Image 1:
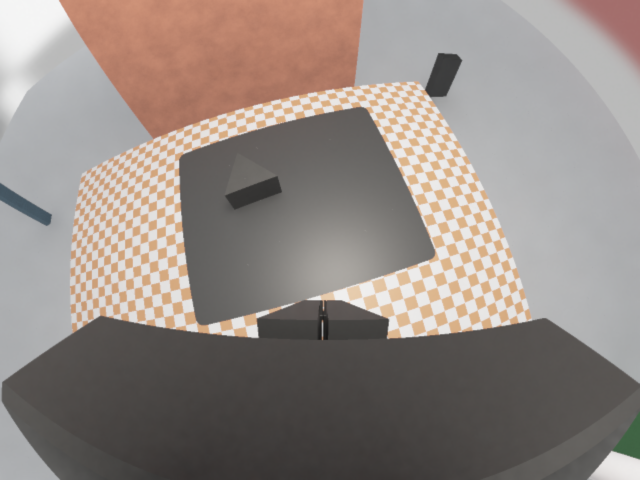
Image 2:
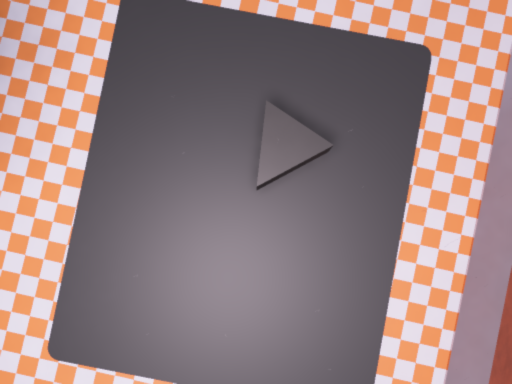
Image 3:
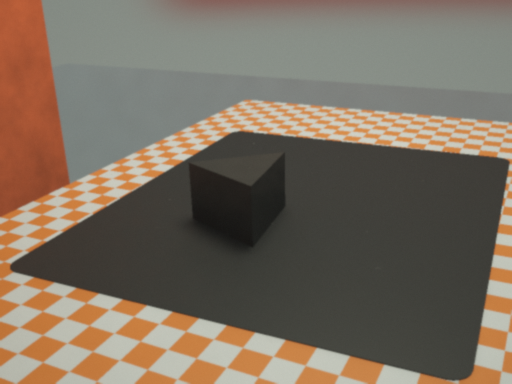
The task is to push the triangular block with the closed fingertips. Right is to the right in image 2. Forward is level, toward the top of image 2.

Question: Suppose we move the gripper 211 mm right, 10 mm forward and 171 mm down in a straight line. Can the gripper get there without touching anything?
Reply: No
